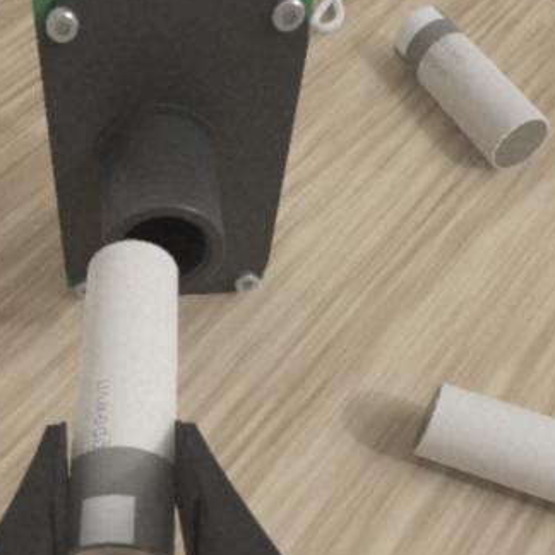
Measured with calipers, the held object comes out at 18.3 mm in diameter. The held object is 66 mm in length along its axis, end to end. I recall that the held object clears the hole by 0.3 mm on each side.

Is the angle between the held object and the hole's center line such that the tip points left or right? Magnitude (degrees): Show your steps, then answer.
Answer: Tip at (132, 273)
50 mm back along its center line: (121, 487)
If it were straight, that would be at (141, 488)
The difference has a component of 19.4 px left
At about 5.88 px/mm, that's 19.4 / 5.88 = 3.3 mm
Its rear end leans asin(3.3 / 50) = 4° that way, so its tip points right
So: 4 deg right

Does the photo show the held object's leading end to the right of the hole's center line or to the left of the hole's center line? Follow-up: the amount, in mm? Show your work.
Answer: Tip at (132, 273), hole at (163, 254)
Gap along the axis ≈ 10.6 mm
Pushed straight in, it lands at (131, 237)
Its miss has a component of 30.8 px left
Scale that way ≈ 4.68 px/mm
Offset = 30.8 / 4.68 = 6.6 mm
So: 6.6 mm left

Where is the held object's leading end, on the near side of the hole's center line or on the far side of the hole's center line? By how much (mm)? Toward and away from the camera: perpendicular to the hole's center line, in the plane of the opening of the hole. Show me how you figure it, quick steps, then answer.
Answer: Tip at (132, 273), hole at (163, 254)
Gap along the axis ≈ 10.6 mm
Pushed straight in, it lands at (131, 237)
Its miss has a component of 20.0 px to the near side
Scale that way ≈ 3.51 px/mm
Offset = 20.0 / 3.51 = 5.7 mm
So: 5.7 mm to the near side
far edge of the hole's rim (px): (164, 285)
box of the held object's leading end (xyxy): [88, 239, 177, 304]
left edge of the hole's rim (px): (119, 257)
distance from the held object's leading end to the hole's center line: 8.7 mm
